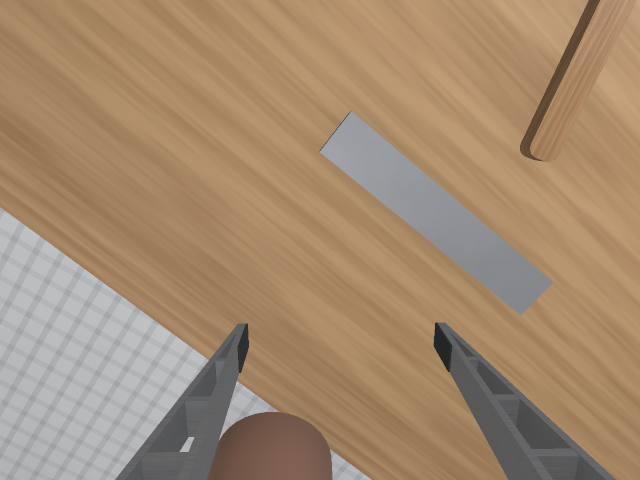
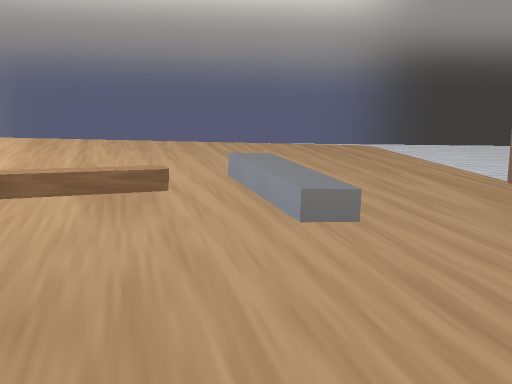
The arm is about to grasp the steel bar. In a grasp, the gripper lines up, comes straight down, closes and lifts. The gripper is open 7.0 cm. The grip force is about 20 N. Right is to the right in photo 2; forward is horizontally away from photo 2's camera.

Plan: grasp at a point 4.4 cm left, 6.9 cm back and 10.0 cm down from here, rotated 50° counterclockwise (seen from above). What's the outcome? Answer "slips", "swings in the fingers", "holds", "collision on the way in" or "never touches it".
never touches it
